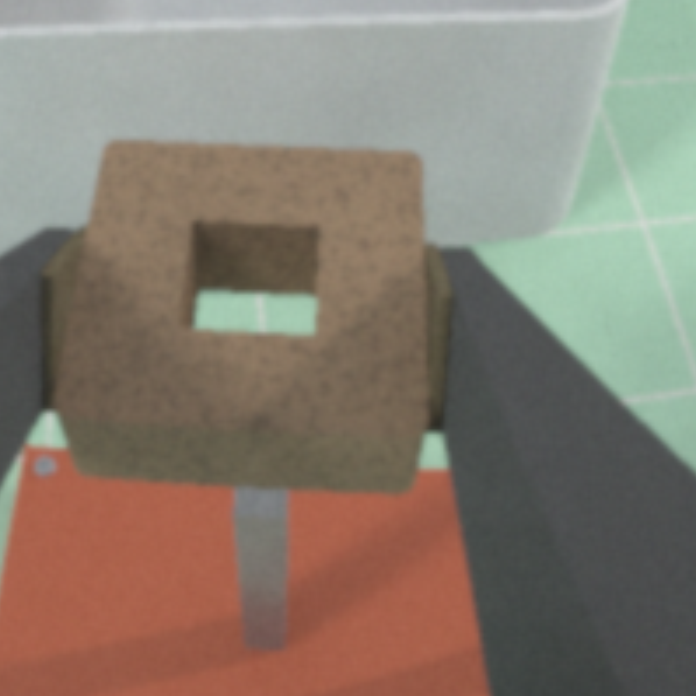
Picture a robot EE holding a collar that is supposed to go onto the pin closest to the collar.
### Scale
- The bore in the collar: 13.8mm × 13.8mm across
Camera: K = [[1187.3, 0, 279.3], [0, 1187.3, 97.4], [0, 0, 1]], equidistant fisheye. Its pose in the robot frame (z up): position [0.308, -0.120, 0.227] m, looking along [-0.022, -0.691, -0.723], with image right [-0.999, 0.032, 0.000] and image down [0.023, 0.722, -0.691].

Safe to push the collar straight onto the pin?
Yes. It's lined up and straight, so slide it straight on.
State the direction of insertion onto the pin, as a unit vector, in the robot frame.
[0.00, 0.00, -1.00]
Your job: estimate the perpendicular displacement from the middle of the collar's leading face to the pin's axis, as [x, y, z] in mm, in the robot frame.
[-0.4, -0.9, 0.0]
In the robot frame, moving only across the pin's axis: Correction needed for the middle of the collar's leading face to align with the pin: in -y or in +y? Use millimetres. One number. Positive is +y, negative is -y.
-0.9
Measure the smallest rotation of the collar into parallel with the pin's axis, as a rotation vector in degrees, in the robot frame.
[0, 0, 0]
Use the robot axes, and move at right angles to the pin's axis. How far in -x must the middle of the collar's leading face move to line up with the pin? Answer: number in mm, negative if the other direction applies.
0.4
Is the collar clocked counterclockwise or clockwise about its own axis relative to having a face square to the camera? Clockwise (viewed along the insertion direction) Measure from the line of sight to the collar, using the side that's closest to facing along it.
Clockwise
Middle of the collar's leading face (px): (253, 344)
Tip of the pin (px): (261, 492)
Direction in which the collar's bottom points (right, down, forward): [0.01, 0.69, 0.72]
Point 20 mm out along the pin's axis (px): (259, 428)
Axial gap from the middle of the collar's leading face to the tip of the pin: 42.3 mm
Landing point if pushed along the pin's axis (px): (259, 497)
